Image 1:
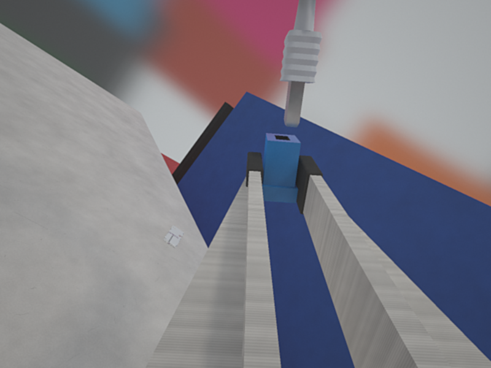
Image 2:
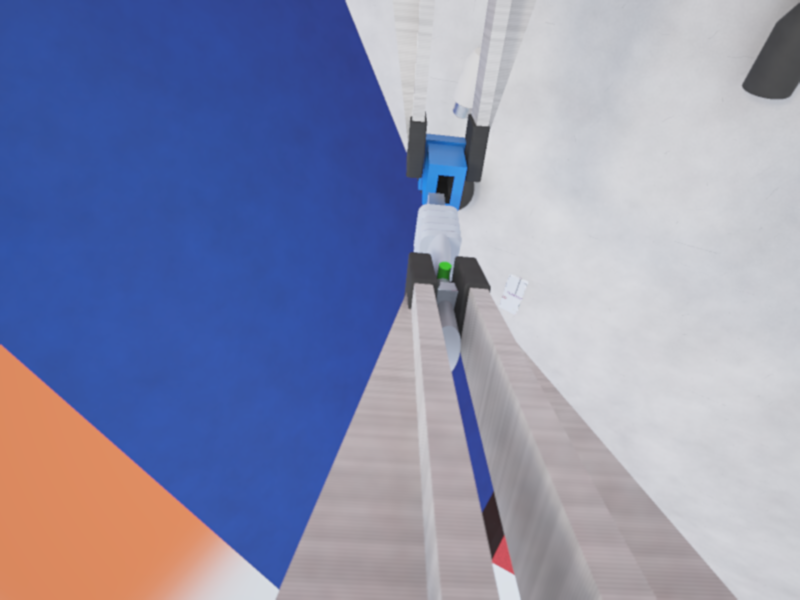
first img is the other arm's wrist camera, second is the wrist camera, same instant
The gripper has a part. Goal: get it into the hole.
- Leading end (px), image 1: (290, 125)
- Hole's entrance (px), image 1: (282, 137)
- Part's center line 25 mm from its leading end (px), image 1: (297, 71)
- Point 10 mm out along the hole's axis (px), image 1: (284, 116)
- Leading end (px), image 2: (434, 203)
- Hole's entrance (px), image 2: (444, 189)
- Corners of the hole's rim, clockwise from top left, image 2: (438, 174), (454, 176), (449, 204), (433, 202)
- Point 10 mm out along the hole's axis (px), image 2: (445, 201)
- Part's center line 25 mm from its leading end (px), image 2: (436, 236)
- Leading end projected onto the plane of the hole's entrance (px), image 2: (433, 197)
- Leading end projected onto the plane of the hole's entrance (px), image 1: (289, 136)
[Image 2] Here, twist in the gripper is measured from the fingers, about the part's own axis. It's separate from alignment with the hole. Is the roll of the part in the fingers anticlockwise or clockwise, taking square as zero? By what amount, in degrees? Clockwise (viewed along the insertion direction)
0°
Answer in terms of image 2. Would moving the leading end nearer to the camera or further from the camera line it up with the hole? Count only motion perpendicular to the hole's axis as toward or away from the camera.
Nearer
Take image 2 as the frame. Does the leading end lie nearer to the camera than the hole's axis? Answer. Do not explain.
No
